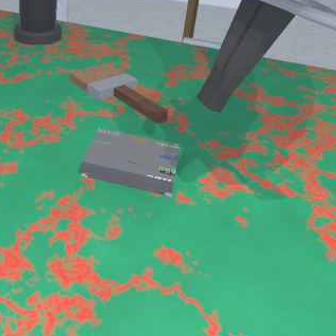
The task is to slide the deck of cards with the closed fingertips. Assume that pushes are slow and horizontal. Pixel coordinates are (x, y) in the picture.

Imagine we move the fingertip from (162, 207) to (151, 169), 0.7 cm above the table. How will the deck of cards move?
It slides, and turns counterclockwise by about 30° (seen from above).
